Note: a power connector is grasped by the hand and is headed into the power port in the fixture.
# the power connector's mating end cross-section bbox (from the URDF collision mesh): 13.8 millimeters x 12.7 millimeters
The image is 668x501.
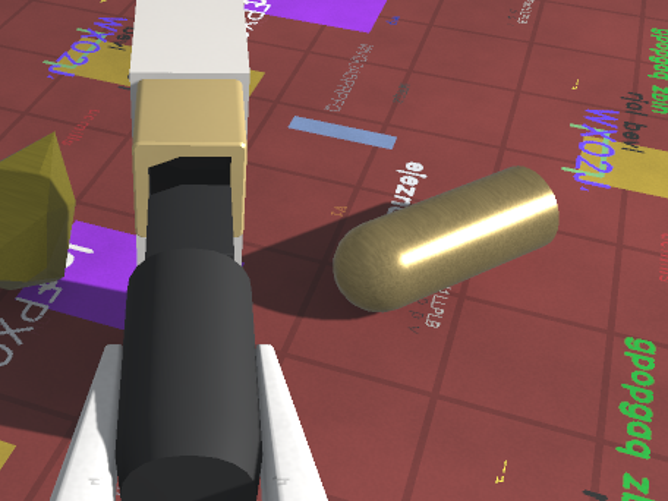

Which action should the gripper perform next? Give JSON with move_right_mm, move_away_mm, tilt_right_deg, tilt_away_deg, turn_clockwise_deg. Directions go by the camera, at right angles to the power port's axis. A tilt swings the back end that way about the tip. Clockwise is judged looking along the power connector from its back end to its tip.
{"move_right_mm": 0.0, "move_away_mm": 0.0, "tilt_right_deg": 0, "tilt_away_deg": 0, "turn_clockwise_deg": 0}
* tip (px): (189, 219)
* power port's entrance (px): (189, 192)
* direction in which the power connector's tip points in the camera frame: [-0.01, -0.63, 0.78]
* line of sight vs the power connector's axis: 38°
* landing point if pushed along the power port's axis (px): (189, 192)
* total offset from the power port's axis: 0 mm
